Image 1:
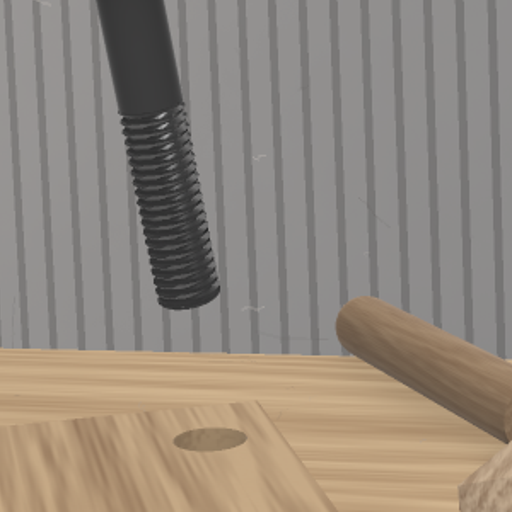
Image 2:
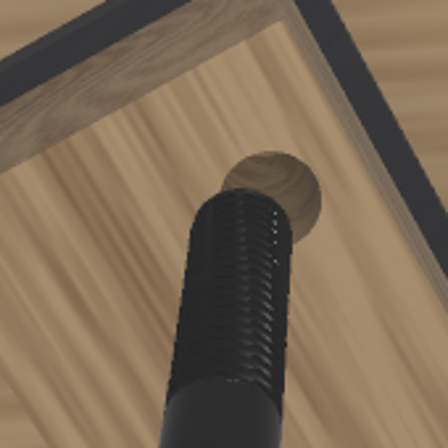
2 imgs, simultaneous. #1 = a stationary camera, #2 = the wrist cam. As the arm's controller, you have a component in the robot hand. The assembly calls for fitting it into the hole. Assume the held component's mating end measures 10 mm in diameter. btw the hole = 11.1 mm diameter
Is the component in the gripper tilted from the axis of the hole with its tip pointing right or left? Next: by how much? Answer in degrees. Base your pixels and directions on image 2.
Right, 5°

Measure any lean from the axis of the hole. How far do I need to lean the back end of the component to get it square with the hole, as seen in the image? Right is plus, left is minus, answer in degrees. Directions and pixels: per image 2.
5°

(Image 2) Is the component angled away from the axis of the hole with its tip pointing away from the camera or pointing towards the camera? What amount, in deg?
Towards, 12°

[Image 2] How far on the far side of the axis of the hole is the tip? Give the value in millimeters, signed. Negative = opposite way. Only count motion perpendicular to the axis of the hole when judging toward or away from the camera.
-4

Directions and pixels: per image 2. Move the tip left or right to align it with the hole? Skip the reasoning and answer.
Right

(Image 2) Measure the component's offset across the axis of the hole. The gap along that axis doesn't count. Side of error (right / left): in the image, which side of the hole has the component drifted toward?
Left
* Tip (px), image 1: (189,296)
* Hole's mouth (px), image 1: (210,439)
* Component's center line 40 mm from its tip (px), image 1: (139,45)
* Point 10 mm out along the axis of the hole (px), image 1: (207,374)
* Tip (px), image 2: (242,230)
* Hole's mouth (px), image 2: (270,201)
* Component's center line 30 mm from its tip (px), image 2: (222,419)
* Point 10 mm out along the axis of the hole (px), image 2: (274,230)
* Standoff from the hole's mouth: 21 mm
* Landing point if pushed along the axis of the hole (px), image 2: (237,169)
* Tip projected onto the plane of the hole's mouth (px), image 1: (195,430)

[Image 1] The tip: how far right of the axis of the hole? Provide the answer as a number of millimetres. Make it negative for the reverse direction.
-2

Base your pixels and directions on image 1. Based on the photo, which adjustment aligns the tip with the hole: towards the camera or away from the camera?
Towards

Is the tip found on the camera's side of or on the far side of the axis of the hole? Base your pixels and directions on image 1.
Far side
